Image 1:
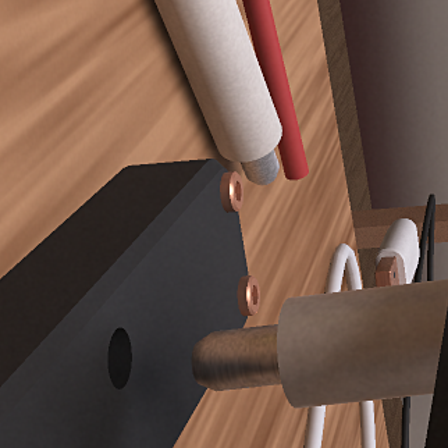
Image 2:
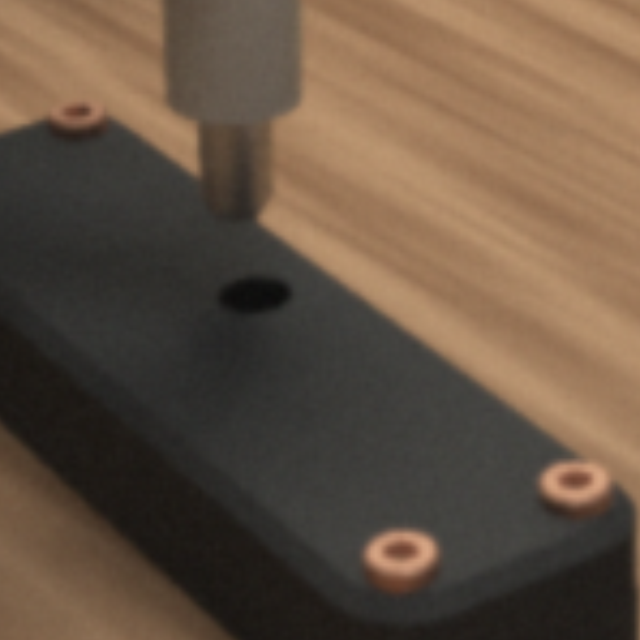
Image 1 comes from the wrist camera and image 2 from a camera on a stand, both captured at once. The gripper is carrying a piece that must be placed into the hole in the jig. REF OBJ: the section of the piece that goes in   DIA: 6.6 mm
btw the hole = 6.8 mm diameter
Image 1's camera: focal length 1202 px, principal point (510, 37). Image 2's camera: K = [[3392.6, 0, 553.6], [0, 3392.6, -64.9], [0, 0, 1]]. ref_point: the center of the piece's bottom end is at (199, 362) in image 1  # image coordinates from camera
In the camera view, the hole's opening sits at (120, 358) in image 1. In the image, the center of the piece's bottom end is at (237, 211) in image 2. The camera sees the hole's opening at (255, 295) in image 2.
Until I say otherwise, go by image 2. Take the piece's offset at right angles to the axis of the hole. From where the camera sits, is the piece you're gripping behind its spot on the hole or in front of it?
In front
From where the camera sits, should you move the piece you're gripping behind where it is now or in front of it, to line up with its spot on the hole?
Behind
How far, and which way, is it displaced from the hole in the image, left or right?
1 mm left
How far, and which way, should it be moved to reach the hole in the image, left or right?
1 mm right
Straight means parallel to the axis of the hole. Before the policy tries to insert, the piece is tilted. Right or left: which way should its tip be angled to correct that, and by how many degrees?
Right, 2 degrees
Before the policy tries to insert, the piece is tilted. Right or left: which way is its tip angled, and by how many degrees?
Left, 2 degrees
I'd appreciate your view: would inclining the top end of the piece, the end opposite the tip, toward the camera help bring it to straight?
Yes
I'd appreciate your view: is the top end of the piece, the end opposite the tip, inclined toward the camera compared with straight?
No
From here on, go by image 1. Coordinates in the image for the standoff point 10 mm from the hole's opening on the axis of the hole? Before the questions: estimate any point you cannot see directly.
(206, 352)
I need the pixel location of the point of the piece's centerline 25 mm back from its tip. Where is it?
(416, 338)
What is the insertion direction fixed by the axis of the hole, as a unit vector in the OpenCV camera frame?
[-0.99, 0.09, 0.07]
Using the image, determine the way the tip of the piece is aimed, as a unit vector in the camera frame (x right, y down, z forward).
[-0.99, 0.14, 0.10]
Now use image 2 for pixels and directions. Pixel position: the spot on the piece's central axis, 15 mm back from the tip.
(233, 55)
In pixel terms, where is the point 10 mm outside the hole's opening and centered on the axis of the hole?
(248, 196)
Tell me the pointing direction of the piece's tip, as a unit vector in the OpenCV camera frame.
[-0.01, 0.93, 0.35]
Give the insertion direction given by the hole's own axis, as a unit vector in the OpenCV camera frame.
[0.02, 0.92, 0.40]
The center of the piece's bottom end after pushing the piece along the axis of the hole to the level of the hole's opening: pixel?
(243, 299)
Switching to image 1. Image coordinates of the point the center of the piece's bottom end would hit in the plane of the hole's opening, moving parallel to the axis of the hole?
(122, 368)
